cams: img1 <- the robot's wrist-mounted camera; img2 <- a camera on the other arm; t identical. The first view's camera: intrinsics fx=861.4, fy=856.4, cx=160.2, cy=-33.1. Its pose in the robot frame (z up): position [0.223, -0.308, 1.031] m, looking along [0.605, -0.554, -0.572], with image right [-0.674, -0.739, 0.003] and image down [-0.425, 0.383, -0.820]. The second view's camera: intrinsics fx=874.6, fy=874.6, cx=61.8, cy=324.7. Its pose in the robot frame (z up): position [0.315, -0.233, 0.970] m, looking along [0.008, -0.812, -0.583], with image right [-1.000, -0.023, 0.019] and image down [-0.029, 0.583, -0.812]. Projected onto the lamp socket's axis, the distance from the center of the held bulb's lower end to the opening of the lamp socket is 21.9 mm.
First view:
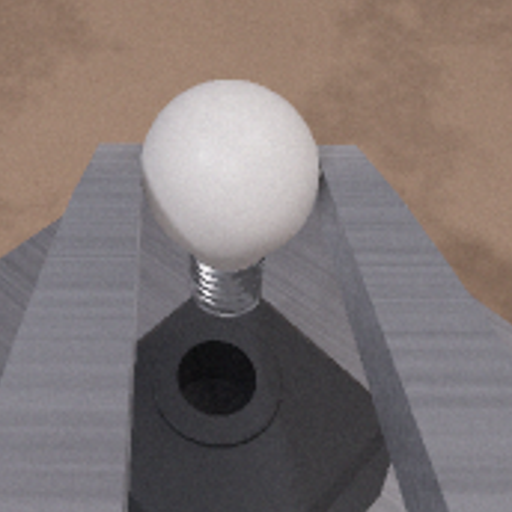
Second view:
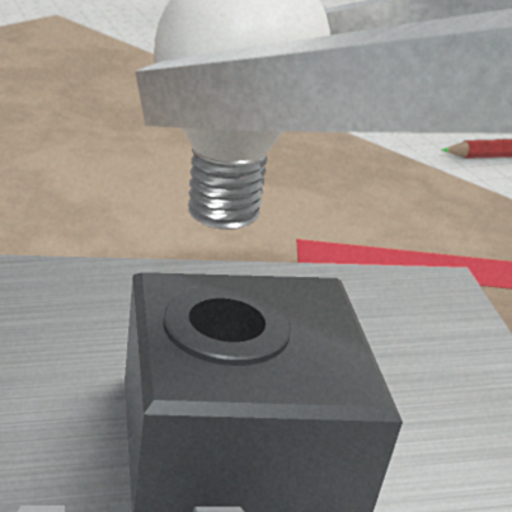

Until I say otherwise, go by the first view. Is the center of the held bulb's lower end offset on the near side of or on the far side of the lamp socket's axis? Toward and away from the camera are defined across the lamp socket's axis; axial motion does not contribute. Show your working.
The first view: lower end at (225, 287), lamp socket at (216, 376)
The second view: lower end at (223, 213), lamp socket at (227, 319)
Let g be the gap along the axis, d the offset away from the first view's camera, and s the offset to the right in the first view
s ≈ 0.4 mm
In the first view it looks 15.3 mm out along the axis: 0.5 g + 0.87 d = 15.3
In the second view it looks 20.0 mm out along the axis: 0.83 g + 0.34 d + 0.45 s = 20.0
Solving: g = 21.8 mm, d = 5.1 mm
=> far side
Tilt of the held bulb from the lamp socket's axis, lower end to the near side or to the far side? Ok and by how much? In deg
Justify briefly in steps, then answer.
If it were straight, the held bulb would be seen about 35° from end-on
It's seen about 36° from end-on
Its top leans 36 - 35 = 1° to the far side, so its lower end points to the near side
=> near side, 1 degree
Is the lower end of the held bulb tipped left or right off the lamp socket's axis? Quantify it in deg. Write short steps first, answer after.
Lower end at (225, 287)
30 mm back along its center line: (229, 174)
If it were straight, that would be at (234, 177)
The difference has a component of 5.2 px left
At about 6.05 px/mm, that's 5.2 / 6.05 = 0.9 mm
Its top leans asin(0.9 / 30) = 2° that way, so its lower end points right
=> right, 2 degrees
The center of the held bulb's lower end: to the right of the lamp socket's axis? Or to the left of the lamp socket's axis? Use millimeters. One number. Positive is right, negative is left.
+0.4
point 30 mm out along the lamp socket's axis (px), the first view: (223, 284)
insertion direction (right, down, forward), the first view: [0.00, 0.82, 0.57]
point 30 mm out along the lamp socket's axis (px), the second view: (248, 185)
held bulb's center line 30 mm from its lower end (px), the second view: (239, 58)
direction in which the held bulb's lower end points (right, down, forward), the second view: [0.02, 0.81, 0.58]
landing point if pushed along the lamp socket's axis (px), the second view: (210, 307)
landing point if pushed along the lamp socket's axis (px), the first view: (220, 353)
